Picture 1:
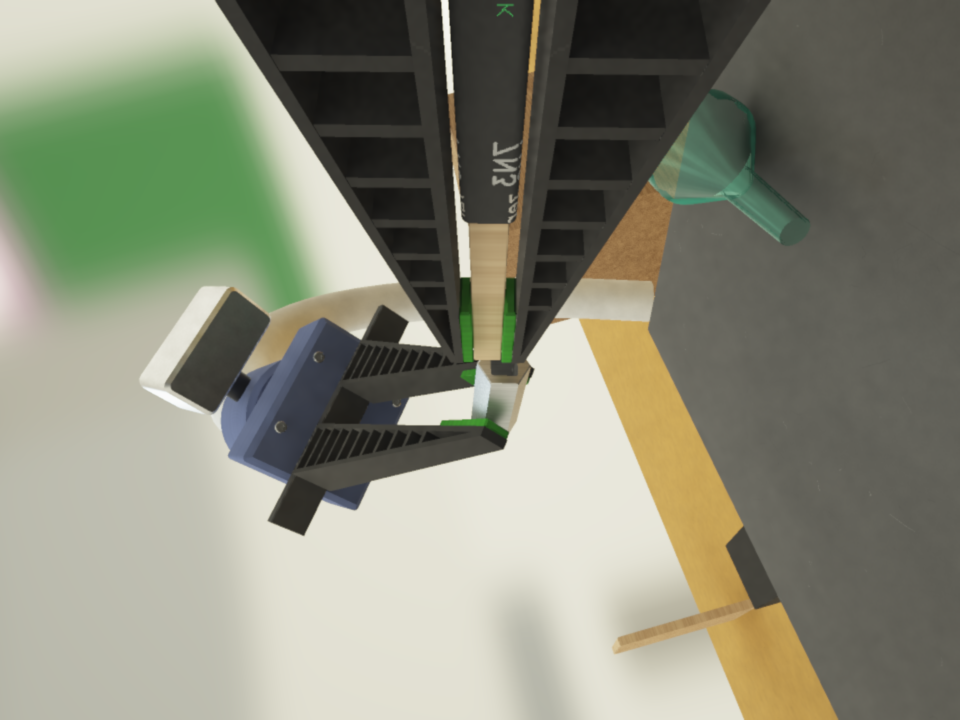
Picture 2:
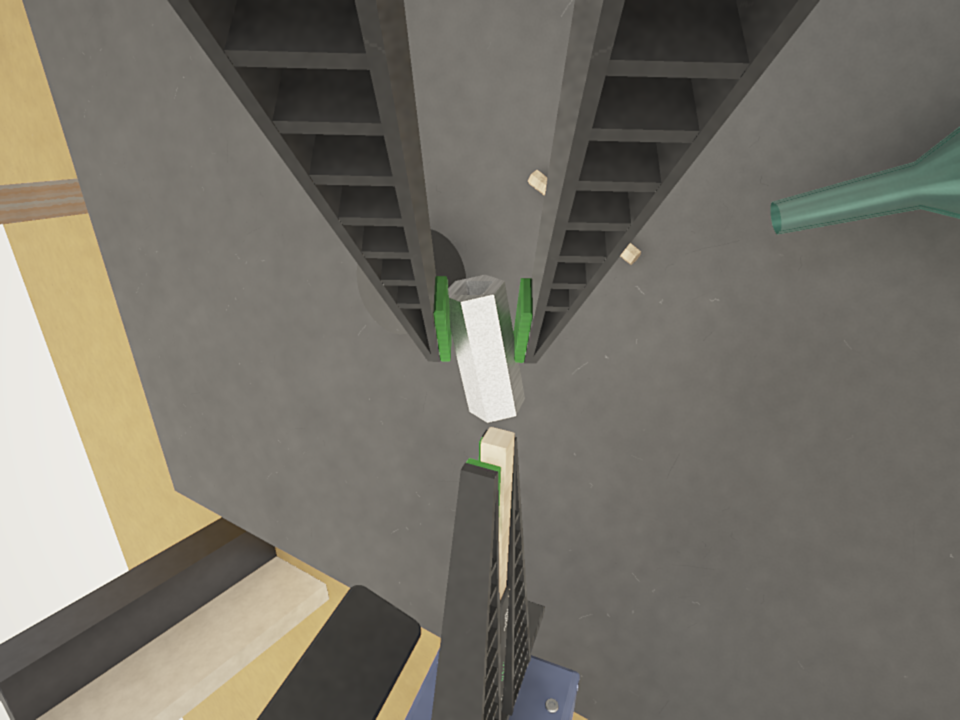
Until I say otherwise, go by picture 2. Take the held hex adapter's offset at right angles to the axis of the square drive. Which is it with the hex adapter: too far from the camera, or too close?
Too far from the camera, 4.5 mm.

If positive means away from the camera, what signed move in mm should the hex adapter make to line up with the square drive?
-4.5 mm

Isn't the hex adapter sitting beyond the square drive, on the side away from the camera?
Yes

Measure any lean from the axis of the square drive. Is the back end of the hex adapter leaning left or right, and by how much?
Left, 11°

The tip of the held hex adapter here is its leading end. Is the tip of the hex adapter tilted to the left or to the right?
The tip is tilted to the right.

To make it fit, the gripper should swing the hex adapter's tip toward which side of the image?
Left
